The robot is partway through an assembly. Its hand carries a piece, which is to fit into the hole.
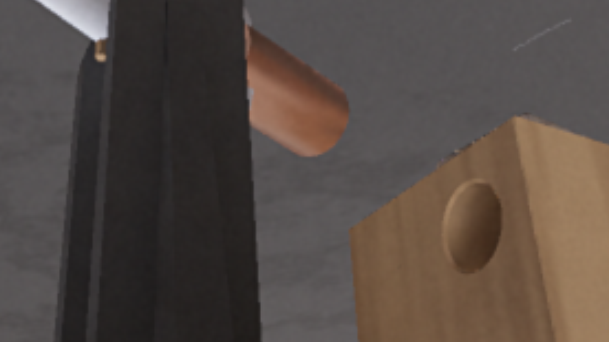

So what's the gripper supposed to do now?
Swing the piece's back end 12° toward the bottom of the picture and 16° further from the camera, pivoting on its leading end. Move the piece 7.0 mm toward the bottom of the picture and 2.7 mm nearer to the camera. Then push it straight in.
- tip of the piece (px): [318, 120]
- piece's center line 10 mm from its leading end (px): [262, 84]
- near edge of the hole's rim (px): [498, 234]
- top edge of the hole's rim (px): [480, 182]
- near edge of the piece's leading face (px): [345, 129]
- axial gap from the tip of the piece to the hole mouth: 21.6 mm
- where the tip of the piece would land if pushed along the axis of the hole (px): [470, 164]
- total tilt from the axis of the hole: 20°
